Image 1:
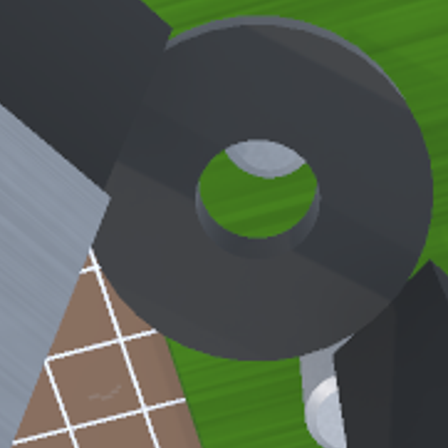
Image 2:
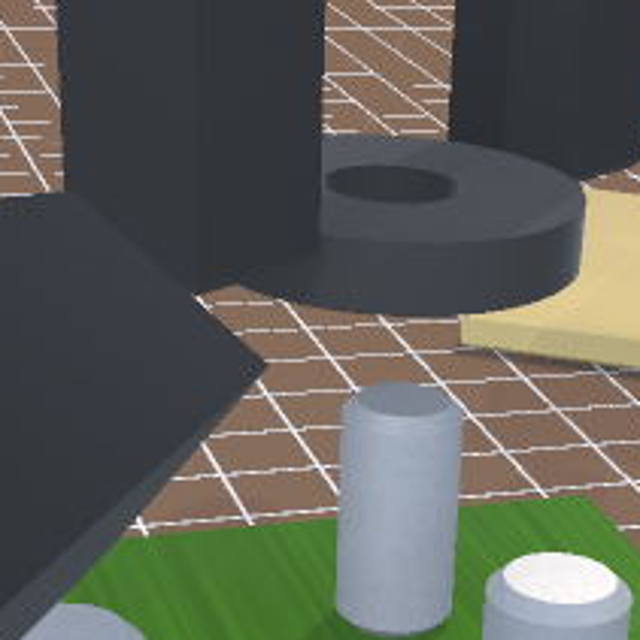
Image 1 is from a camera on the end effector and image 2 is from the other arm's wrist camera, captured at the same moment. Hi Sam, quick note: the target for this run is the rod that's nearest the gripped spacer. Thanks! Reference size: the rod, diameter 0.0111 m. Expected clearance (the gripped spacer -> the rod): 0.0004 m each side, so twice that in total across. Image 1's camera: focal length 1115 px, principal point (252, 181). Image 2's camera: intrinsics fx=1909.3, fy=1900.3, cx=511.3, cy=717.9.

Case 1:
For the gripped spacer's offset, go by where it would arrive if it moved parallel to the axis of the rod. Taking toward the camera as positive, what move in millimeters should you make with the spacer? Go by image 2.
1 mm
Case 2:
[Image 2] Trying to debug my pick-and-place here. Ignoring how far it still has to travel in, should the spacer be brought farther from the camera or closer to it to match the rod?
Closer
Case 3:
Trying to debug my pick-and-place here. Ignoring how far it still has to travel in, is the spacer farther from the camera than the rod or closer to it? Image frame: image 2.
Farther
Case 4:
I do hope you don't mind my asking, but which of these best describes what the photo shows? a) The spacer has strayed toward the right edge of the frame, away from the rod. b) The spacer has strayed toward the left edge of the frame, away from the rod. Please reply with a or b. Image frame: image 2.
b
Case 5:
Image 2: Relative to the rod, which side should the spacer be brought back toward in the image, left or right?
Right
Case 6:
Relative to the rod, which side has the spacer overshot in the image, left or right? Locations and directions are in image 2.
Left
